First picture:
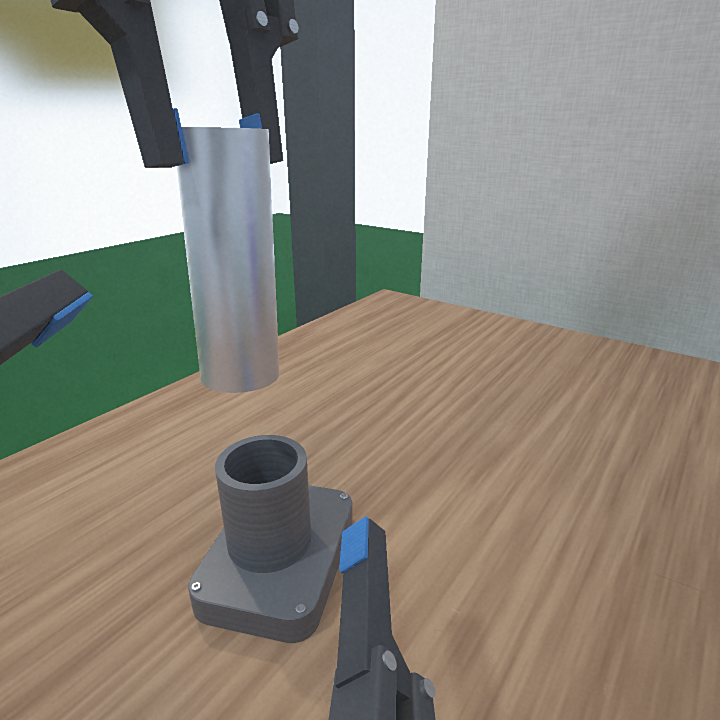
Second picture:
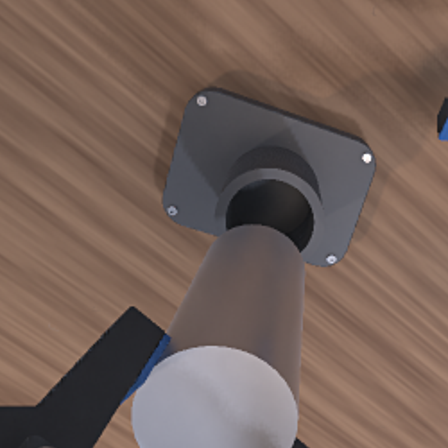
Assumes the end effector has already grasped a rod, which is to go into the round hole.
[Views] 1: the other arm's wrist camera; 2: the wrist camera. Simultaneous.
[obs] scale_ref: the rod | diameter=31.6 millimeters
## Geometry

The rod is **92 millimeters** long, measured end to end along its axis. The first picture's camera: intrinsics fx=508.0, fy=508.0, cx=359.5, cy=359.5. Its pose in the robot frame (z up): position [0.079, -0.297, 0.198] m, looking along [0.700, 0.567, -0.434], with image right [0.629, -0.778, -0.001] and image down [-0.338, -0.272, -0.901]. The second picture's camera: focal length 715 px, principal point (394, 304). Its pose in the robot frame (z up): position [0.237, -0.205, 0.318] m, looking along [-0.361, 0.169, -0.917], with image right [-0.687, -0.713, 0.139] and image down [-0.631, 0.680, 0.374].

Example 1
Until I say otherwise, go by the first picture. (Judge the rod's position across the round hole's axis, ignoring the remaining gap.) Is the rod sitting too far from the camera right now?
Yes
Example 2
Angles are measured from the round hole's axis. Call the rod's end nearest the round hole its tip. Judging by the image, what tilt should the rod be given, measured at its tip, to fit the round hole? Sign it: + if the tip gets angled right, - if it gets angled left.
1.9°
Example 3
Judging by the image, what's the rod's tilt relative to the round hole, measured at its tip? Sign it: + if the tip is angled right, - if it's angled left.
-1.9°
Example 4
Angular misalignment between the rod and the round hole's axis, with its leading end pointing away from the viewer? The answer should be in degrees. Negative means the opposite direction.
-2.0
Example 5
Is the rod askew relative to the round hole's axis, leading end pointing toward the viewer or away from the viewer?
toward
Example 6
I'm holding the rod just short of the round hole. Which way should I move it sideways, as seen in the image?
Right.
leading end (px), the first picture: (240, 375)
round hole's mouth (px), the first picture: (261, 460)
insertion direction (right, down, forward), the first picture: [0.00, 0.90, 0.43]
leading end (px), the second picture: (254, 273)
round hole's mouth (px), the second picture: (270, 222)
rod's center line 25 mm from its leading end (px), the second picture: (247, 300)
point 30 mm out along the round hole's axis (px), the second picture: (268, 247)
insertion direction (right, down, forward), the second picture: [-0.14, -0.37, 0.92]
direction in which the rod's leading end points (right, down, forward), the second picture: [-0.10, -0.35, 0.93]
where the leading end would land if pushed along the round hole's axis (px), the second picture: (259, 236)
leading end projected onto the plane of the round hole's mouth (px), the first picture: (249, 455)
